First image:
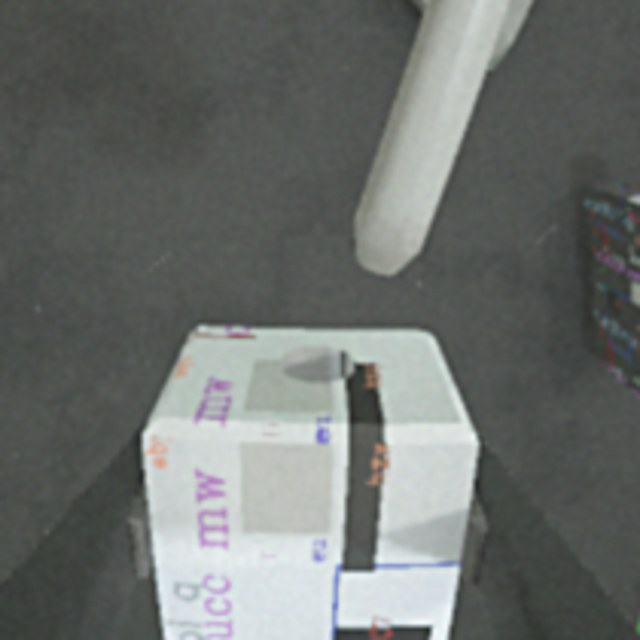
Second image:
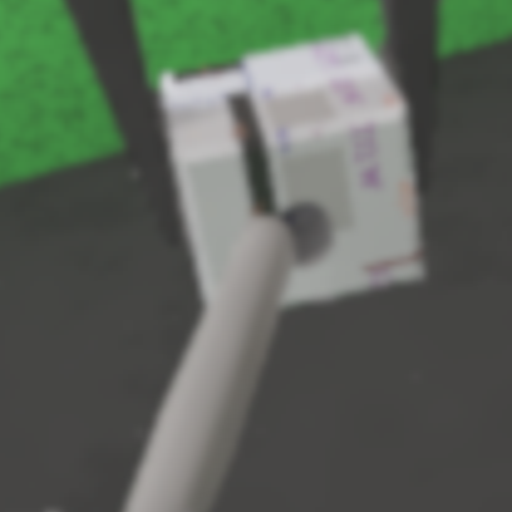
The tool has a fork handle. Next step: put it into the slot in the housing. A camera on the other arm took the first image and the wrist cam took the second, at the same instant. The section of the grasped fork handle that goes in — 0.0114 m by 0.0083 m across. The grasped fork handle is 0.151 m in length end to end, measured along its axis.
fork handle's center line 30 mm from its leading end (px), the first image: (457, 31)
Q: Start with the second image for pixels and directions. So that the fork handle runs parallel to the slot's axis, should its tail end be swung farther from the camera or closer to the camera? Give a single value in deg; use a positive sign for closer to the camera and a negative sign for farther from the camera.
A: -9.1
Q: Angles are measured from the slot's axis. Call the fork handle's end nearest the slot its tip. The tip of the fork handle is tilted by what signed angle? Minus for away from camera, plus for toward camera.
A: -9.1°
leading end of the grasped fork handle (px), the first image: (376, 262)
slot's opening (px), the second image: (304, 235)
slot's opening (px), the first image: (317, 363)
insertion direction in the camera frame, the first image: [-0.02, 0.98, 0.19]
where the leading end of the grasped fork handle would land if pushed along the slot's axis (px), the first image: (369, 399)
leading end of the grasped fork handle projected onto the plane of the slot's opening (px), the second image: (256, 186)
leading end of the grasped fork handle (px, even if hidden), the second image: (271, 238)
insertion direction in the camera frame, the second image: [-0.04, -0.42, 0.91]
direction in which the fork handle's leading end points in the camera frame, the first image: [-0.29, 0.91, 0.31]
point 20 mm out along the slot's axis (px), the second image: (323, 293)
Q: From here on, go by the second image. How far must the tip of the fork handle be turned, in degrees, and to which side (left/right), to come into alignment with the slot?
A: 15.1 degrees, left
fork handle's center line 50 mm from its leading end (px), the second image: (207, 406)
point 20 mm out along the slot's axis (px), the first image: (320, 232)
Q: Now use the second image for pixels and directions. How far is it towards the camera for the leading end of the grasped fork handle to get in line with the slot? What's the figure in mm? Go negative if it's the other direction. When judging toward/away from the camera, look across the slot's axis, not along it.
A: -12.7
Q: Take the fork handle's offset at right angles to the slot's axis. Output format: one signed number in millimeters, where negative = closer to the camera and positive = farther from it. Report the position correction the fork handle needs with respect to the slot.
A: 12.7
